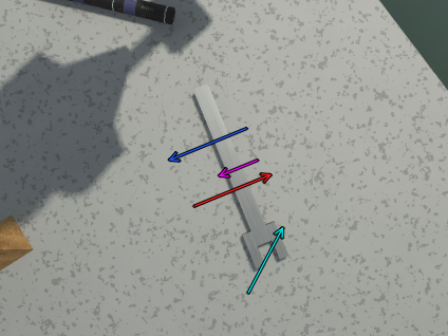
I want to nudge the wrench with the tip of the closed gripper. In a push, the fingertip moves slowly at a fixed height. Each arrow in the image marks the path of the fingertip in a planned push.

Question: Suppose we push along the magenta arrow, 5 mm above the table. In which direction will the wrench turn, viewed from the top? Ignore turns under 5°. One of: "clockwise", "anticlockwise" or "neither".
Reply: anticlockwise
